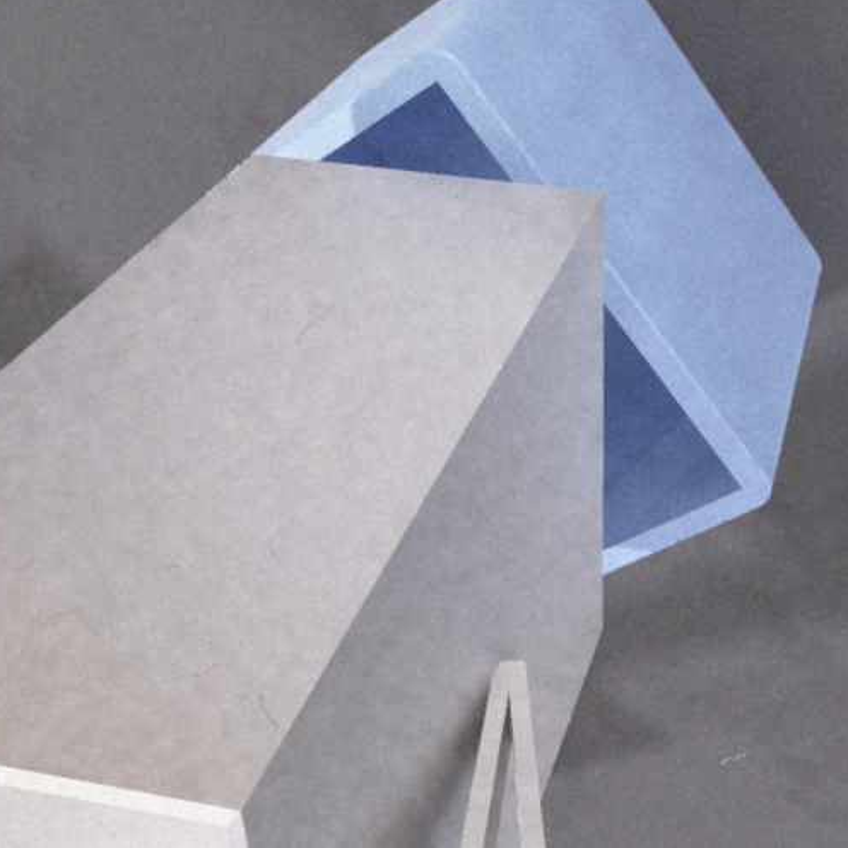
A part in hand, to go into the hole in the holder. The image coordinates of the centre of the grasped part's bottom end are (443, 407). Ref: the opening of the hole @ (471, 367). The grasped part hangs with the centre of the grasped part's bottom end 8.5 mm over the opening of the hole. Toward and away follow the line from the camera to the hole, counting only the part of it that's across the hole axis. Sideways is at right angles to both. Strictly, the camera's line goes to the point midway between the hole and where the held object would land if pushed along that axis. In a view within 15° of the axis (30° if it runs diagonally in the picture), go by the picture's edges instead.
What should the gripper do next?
Turn the part 36° counterclockwise, as seen from its tail end. Then slide it straight in.

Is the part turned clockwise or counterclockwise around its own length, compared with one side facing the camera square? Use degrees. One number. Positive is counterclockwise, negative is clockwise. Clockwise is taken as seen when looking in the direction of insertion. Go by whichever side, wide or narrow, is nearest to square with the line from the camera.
29
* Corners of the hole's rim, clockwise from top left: (194, 244), (437, 80), (743, 488), (499, 597)
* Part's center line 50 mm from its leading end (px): (231, 745)
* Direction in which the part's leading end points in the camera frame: [0.20, -0.52, 0.83]
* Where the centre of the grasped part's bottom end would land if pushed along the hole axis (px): (468, 366)
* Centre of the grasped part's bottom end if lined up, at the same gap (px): (447, 408)
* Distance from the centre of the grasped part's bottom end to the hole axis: 0 mm
